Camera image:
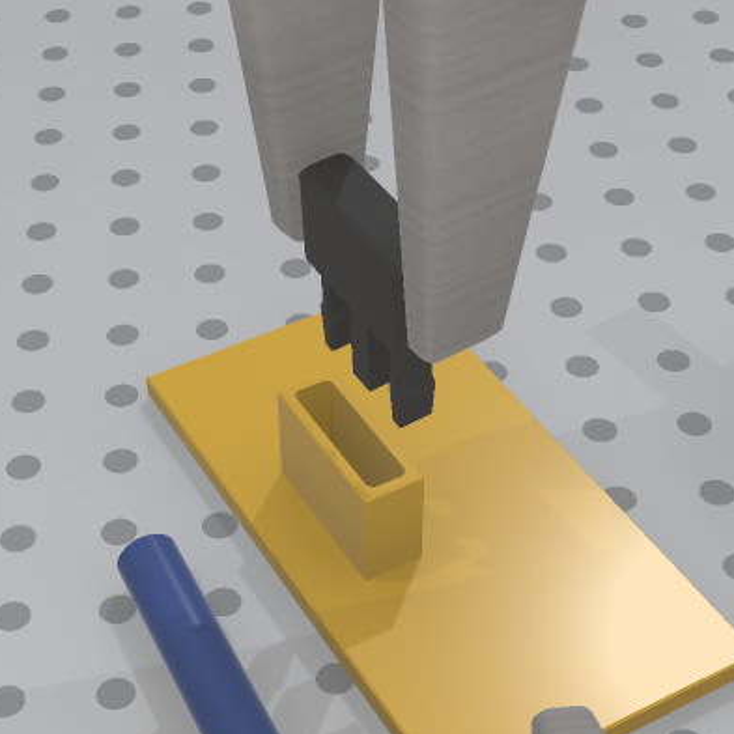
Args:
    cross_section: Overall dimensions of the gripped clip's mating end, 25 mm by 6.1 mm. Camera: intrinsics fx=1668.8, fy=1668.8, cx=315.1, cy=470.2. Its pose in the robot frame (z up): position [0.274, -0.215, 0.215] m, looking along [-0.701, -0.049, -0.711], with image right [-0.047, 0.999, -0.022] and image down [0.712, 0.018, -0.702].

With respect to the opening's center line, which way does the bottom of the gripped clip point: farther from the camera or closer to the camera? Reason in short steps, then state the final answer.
If it were straight, the gripped clip would be seen about 48° from end-on
It's seen about 44° from end-on
Its upper end leans 48 - 44 = 4° closer to the camera, so its bottom points farther from the camera
Answer: Farther

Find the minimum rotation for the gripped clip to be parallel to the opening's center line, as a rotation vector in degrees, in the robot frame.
[-2, -4, 0]

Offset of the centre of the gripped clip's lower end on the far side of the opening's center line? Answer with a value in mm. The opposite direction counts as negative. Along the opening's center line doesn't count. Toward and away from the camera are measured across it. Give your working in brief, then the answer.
Bottom at (377, 376), opening at (348, 432)
Gap along the axis ≈ 14.6 mm
Pushed straight in, it lands at (377, 443)
Its miss has a component of 11.1 px closer to the camera
Scale that way ≈ 4.26 px/mm
Offset = 11.1 / 4.26 = 2.6 mm
Answer: -2.6

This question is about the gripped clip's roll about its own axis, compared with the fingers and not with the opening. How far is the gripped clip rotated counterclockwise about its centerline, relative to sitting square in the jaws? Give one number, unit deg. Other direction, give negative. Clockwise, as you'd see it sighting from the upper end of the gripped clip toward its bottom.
-3

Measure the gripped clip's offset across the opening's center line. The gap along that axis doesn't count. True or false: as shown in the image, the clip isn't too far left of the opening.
True

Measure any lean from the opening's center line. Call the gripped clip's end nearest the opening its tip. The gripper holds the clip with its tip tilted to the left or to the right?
The tip is tilted to the right.

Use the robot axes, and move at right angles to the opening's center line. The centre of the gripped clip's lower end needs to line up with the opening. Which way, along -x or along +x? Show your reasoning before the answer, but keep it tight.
Move right ≈ -4.7 mm, along [-0.03, 1.00, 0.00]
Move farther from the camera ≈ 2.6 mm, along [-1.00, -0.03, 0.00]
x: -4.7 × -0.03 + 2.6 × -1.0 = -2.5 mm
Answer: -x

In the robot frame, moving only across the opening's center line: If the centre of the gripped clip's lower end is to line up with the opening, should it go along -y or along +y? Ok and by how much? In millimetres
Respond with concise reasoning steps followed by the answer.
Move right ≈ -4.7 mm, along [-0.03, 1.00, 0.00]
Move farther from the camera ≈ 2.6 mm, along [-1.00, -0.03, 0.00]
y: -4.7 × 1.0 + 2.6 × -0.03 = -4.8 mm
Answer: 4.8 mm -y

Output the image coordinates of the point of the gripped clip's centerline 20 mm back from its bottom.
(374, 282)

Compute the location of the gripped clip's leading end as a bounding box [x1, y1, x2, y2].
[324, 327, 433, 428]

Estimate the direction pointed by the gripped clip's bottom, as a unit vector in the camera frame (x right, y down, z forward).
[0.05, 0.65, 0.75]

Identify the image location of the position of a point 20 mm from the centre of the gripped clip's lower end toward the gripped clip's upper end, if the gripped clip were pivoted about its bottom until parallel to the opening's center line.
(378, 276)
